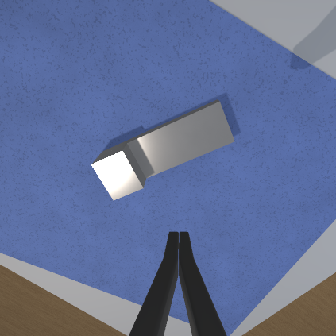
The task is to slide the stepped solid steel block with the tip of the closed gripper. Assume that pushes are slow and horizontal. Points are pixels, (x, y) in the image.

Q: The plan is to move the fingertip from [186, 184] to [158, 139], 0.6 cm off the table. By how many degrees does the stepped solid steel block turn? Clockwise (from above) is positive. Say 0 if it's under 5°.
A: -29
